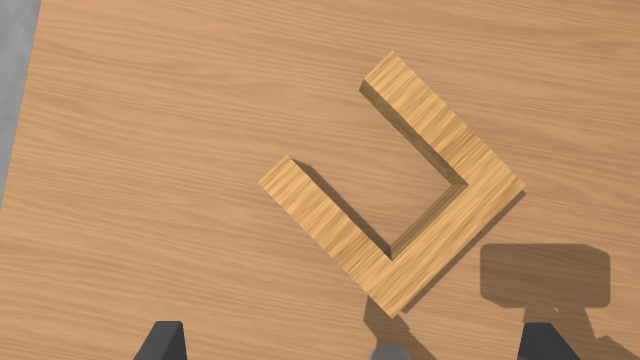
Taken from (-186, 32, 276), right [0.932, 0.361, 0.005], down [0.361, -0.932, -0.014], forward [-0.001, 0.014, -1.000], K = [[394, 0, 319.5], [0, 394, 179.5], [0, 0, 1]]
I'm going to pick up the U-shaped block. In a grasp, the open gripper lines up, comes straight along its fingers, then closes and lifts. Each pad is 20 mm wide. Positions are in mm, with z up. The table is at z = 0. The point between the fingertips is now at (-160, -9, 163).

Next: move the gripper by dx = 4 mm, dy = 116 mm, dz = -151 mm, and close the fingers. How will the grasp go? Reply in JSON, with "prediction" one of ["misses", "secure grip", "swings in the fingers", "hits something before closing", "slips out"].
{"prediction": "secure grip"}

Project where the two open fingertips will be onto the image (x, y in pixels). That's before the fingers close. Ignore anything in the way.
(330, 96) and (470, 97)

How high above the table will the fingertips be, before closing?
12 mm

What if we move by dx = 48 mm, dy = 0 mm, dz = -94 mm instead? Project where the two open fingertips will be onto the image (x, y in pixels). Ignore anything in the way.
(333, 310) and (512, 310)

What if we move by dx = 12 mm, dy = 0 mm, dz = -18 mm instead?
(238, 342) and (522, 343)
